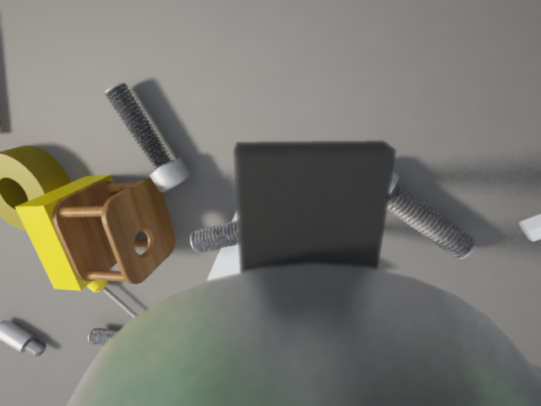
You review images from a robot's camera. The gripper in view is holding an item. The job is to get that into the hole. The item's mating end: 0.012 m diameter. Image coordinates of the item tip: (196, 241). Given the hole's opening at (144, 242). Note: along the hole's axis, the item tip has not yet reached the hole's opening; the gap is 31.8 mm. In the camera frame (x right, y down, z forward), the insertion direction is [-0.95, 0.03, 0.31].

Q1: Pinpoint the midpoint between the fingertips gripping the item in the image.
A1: (281, 216)

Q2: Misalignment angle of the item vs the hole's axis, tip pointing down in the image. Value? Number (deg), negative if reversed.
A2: 12

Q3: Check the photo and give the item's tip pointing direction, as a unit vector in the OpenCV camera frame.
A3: [-0.92, 0.23, 0.30]

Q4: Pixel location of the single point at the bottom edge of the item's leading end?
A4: (198, 253)

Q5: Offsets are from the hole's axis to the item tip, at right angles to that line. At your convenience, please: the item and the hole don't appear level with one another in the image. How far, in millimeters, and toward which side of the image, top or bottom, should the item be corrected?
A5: Toward the bottom, 1 mm

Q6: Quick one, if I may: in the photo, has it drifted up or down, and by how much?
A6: Up, 1 mm

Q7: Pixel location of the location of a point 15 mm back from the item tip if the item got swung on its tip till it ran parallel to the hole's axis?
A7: (223, 242)

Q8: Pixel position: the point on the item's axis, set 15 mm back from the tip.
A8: (222, 235)

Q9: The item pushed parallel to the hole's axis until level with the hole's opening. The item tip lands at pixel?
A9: (144, 241)
